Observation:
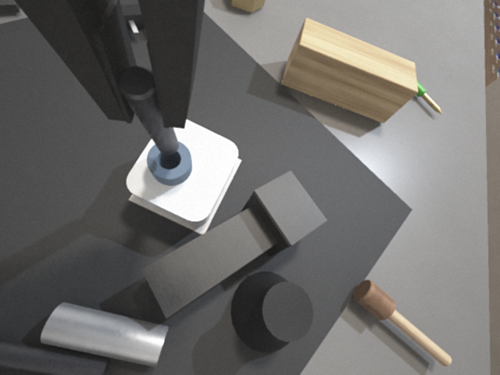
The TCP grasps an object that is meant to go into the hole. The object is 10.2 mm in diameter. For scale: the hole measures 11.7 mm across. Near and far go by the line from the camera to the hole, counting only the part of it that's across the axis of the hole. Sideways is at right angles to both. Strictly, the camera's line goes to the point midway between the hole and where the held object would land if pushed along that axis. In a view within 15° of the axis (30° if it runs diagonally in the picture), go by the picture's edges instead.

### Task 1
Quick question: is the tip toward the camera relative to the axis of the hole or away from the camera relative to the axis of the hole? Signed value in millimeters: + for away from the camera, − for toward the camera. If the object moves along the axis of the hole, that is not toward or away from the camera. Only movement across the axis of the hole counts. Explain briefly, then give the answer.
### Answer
Tip at (168, 145), hole at (169, 158)
Gap along the axis ≈ 9.0 mm
Pushed straight in, it lands at (170, 152)
Its miss has a component of 5.9 px away from the camera
Scale that way ≈ 1.79 px/mm
Offset = 5.9 / 1.79 = 3.3 mm
Answer: 3.3
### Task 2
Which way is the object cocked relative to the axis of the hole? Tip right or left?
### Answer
Right
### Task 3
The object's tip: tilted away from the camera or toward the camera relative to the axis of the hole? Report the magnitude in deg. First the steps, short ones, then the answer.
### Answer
If it were straight, the object would be seen about 25° from end-on
It's seen about 19° from end-on
Its back end leans 25 - 19 = 6° toward the camera, so its tip points away from the camera
Answer: 6° away
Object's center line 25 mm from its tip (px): (159, 126)
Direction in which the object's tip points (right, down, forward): [-0.16, 0.15, 0.98]
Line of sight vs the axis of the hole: 22°
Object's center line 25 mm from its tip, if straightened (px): (160, 119)
